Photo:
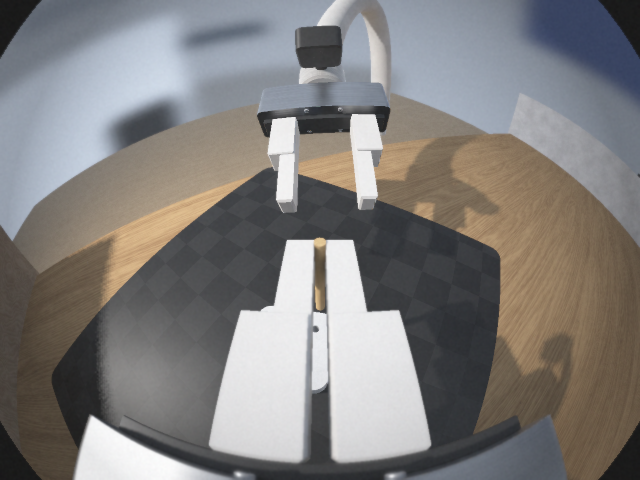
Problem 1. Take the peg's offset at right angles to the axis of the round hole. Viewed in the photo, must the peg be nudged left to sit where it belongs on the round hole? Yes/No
Yes
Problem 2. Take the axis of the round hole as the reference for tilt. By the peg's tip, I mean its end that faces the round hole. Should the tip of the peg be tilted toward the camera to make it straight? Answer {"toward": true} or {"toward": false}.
{"toward": false}
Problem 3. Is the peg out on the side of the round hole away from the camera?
Yes
